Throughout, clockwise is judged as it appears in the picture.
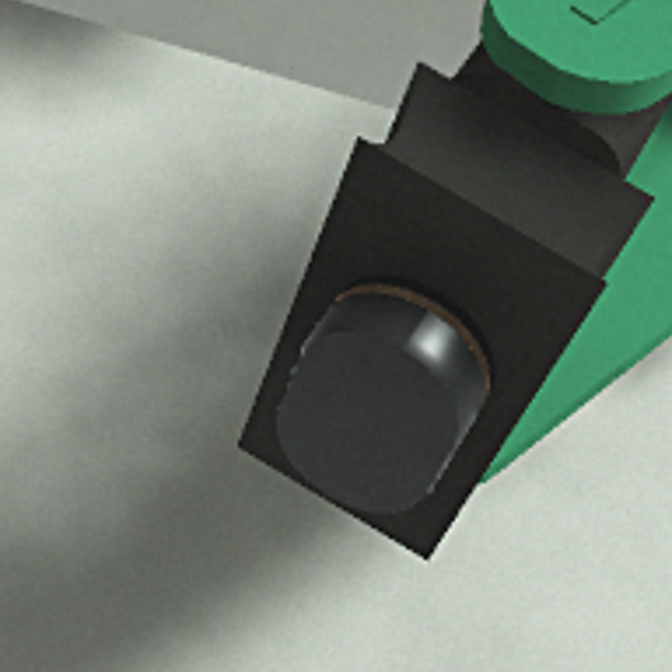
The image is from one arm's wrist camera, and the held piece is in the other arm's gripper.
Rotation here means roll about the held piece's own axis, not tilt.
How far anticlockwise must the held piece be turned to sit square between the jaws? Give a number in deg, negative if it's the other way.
6
